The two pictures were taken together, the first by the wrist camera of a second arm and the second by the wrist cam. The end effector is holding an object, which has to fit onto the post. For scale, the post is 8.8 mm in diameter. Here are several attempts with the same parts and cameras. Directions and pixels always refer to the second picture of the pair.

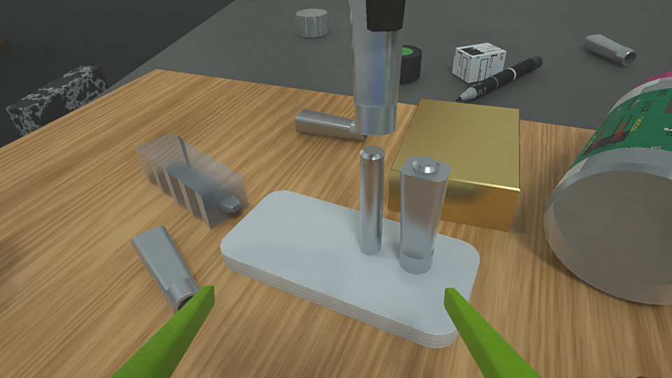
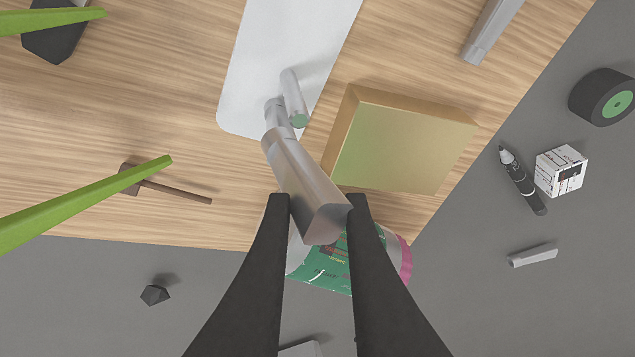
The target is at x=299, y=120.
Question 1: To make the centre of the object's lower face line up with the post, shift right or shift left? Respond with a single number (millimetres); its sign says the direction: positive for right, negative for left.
10
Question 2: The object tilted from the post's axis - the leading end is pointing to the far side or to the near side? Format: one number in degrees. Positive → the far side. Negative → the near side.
-2
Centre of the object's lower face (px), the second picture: x=277, y=141
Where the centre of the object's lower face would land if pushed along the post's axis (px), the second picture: x=274, y=123

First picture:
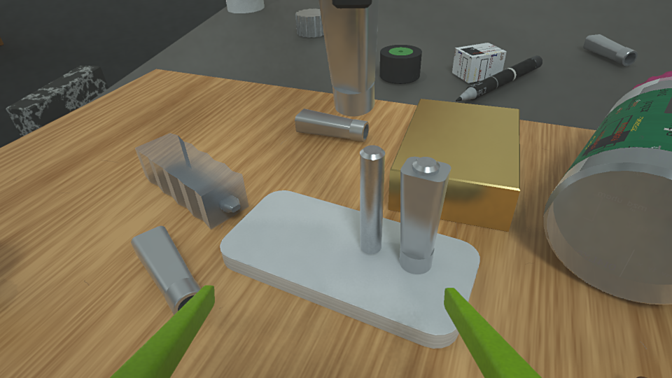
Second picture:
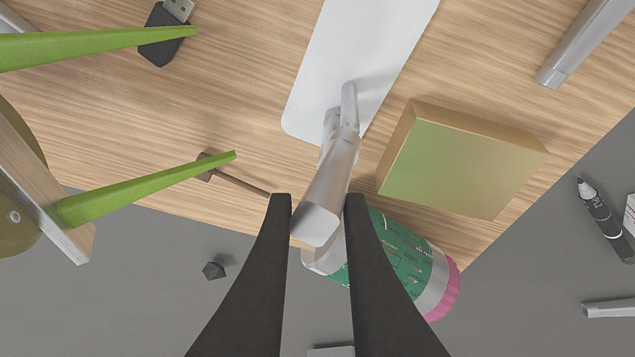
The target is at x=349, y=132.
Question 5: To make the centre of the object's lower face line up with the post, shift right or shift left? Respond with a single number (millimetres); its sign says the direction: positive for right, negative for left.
2
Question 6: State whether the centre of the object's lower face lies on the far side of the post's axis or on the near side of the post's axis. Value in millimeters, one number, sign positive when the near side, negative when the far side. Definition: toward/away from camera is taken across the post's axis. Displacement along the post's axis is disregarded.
6
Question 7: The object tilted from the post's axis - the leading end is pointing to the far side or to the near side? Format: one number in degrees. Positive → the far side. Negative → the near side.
2
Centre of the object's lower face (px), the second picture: x=345, y=142
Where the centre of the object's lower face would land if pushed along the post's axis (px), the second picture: x=345, y=119
